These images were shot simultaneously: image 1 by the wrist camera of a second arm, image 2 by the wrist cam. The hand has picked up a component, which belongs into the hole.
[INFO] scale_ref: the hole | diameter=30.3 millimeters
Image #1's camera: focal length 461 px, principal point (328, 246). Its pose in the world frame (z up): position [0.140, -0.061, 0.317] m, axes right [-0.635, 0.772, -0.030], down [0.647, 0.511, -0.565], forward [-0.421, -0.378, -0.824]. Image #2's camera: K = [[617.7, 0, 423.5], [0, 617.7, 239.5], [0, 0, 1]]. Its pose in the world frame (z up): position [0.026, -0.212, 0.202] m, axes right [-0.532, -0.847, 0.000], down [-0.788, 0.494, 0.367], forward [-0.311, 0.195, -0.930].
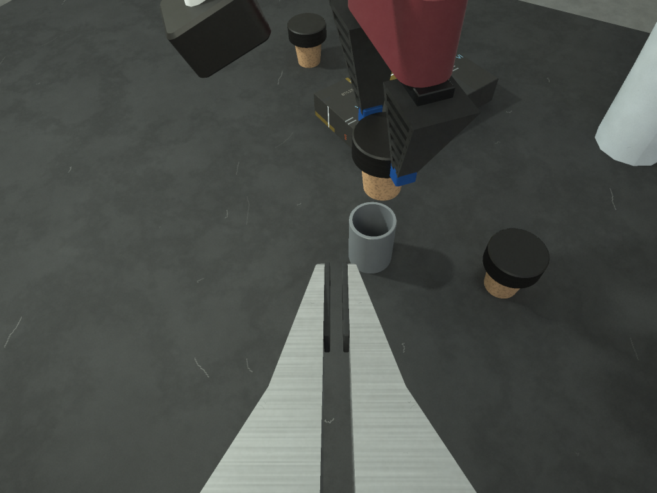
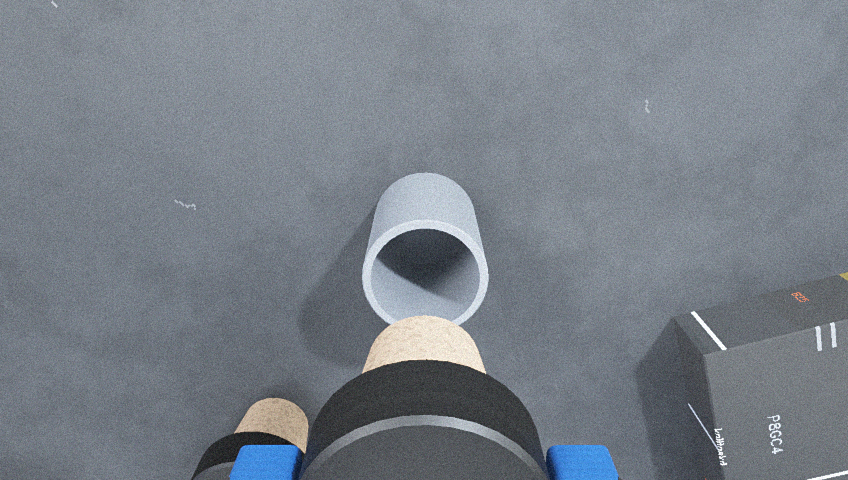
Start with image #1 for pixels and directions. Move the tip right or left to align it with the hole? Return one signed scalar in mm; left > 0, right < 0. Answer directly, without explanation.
4.3

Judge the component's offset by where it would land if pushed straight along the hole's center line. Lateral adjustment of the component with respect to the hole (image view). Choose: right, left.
Left

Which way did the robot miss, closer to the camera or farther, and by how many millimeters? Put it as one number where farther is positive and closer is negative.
+1.7 mm

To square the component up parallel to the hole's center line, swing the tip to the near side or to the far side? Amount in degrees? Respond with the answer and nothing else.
0°
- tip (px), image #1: (382, 186)
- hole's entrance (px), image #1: (372, 219)
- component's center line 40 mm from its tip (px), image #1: (386, 141)
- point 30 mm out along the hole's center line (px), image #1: (375, 192)
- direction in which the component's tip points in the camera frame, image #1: [0.03, 0.57, 0.82]
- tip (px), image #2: (424, 365)
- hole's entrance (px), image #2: (425, 279)
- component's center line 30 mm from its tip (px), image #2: (424, 458)
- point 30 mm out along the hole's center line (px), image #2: (425, 335)
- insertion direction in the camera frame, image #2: [0.00, -0.37, 0.93]
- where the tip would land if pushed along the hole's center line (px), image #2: (424, 294)
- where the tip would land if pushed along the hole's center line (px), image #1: (378, 218)
